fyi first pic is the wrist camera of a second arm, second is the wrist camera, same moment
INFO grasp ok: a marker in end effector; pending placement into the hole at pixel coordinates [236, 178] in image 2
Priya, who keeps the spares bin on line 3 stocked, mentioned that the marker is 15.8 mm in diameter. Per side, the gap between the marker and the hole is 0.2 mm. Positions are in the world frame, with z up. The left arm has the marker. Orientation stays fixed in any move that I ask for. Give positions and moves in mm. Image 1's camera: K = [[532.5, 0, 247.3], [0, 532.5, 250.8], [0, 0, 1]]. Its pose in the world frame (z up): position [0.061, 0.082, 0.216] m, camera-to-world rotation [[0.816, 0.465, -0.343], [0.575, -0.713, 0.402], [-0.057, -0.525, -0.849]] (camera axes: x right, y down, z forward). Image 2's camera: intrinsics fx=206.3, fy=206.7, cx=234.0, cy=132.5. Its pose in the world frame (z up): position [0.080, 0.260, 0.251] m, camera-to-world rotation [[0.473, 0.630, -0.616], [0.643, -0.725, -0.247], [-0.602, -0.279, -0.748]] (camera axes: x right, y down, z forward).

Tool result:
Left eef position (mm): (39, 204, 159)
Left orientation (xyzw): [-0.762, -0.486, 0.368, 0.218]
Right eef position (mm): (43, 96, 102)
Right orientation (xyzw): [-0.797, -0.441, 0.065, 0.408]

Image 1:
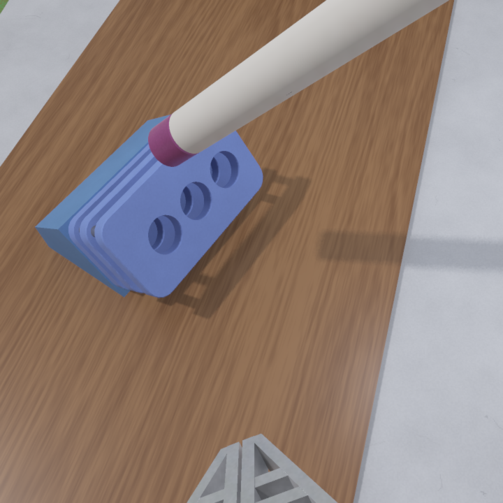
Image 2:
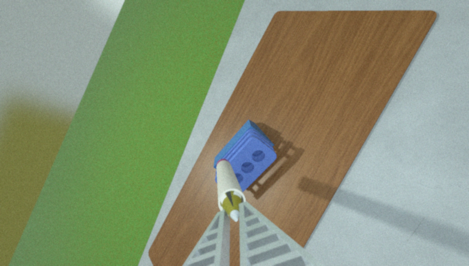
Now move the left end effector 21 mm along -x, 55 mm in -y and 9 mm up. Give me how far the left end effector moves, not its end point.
(-21, -55, 9)
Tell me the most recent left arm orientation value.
[-0.762, -0.486, 0.368, 0.218]
